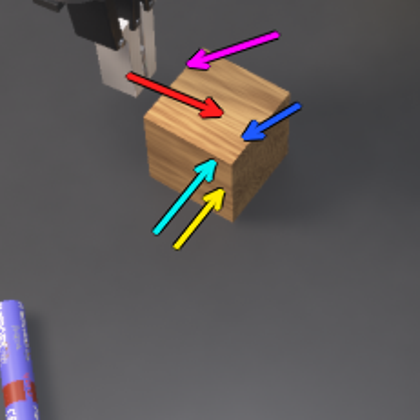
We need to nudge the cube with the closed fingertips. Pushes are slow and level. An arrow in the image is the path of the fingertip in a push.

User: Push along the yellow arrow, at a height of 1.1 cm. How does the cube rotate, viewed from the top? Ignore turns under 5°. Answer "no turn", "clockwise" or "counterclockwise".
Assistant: counterclockwise
